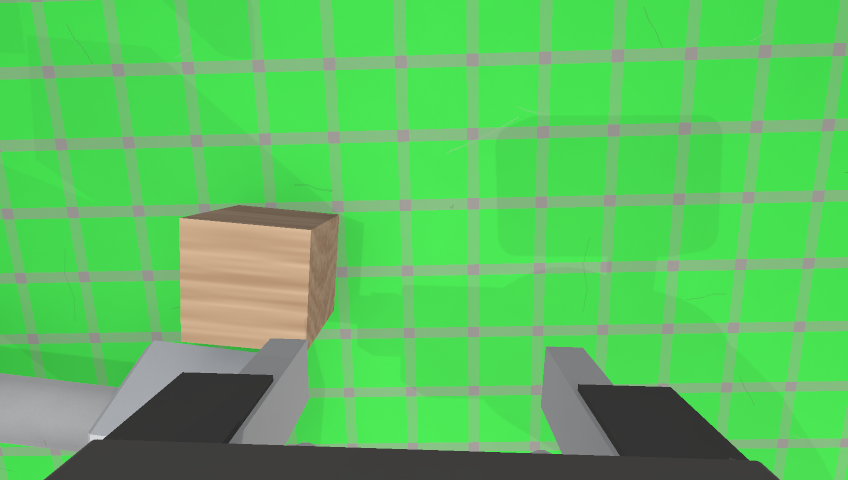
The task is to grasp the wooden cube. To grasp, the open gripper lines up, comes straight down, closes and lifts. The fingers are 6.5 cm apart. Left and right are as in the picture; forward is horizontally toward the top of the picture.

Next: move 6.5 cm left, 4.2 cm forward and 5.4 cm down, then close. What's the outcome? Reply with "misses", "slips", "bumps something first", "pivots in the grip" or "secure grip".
secure grip

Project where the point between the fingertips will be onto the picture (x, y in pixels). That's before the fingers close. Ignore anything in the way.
(261, 203)
